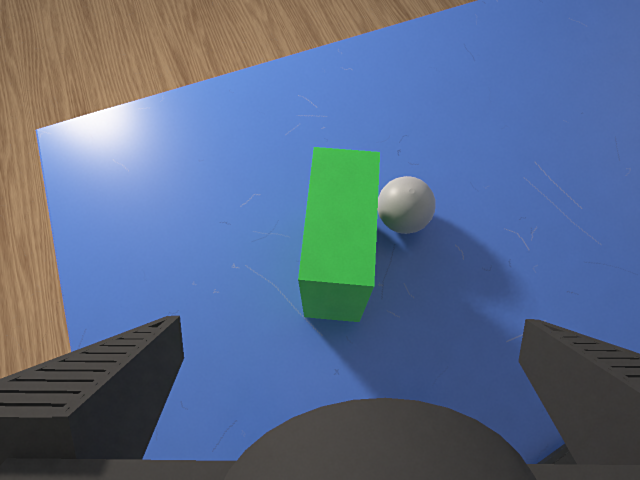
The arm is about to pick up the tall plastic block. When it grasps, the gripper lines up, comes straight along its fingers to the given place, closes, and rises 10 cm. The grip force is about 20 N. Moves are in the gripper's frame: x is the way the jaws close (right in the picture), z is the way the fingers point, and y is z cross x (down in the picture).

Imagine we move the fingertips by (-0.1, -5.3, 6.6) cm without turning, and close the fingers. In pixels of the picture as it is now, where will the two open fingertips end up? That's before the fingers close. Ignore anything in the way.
(217, 152) and (469, 154)

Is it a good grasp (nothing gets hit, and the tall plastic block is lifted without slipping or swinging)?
No.

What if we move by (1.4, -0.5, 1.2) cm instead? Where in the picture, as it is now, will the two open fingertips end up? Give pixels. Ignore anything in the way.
(230, 306) and (547, 309)

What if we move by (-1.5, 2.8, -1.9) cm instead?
(120, 450) and (485, 454)
